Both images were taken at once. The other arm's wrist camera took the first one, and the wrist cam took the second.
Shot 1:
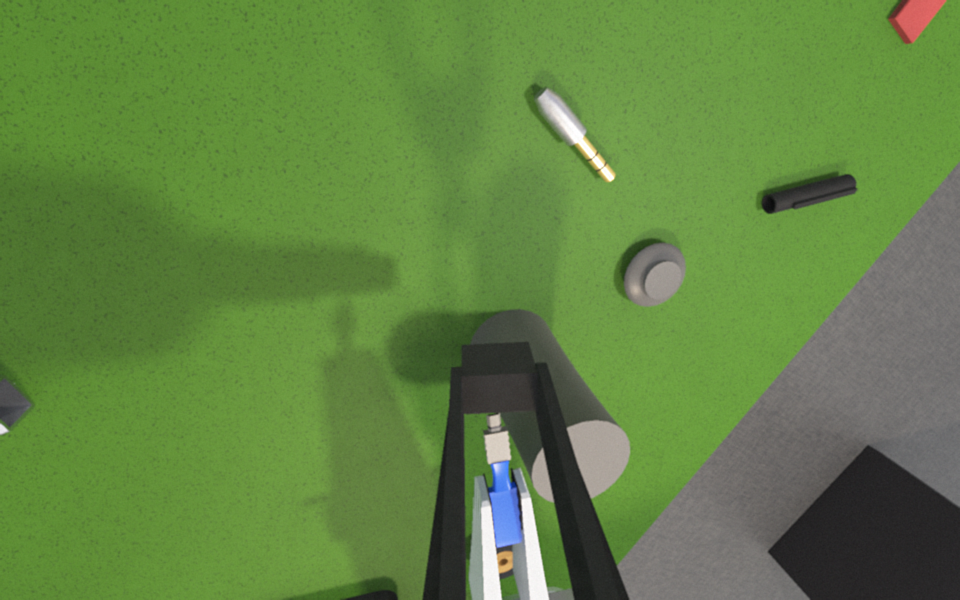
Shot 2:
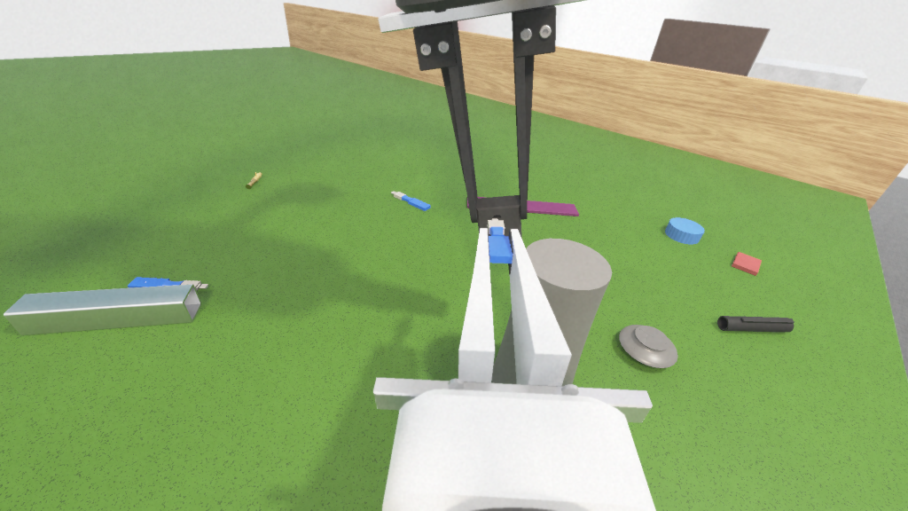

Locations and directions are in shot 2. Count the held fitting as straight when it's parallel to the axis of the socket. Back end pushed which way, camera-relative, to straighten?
Away from the camera.
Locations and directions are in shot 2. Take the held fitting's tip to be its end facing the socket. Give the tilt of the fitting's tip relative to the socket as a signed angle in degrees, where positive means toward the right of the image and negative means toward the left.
-3.5°
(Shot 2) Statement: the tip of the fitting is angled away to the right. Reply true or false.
false
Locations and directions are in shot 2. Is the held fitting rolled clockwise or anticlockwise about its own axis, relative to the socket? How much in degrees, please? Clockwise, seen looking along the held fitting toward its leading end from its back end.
Can't tell exactly from this view: probably between 16.0° clockwise and 13.0° anticlockwise. A closer look or another angle would help.
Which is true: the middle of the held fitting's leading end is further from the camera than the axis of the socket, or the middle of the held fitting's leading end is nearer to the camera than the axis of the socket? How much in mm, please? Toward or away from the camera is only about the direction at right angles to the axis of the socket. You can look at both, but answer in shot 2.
0.1 mm further
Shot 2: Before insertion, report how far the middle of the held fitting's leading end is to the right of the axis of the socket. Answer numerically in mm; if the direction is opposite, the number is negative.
-1.2
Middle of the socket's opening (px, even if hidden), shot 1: (496, 404)
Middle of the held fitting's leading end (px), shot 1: (493, 414)
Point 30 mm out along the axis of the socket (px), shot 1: (498, 471)
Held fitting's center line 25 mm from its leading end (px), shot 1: (500, 474)
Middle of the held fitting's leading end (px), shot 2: (494, 220)
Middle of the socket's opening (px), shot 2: (497, 216)
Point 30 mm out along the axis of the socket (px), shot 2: (496, 241)
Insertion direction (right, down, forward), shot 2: [0.11, -0.52, 0.85]
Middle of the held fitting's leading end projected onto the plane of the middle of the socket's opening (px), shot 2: (494, 216)
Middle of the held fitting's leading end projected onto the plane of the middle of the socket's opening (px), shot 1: (493, 405)
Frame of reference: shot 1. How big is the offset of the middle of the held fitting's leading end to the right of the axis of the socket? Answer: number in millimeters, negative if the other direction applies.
-1.3
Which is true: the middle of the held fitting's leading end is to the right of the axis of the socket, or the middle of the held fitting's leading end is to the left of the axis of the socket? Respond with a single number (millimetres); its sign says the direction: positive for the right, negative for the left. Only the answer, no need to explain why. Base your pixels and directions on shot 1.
-1.3
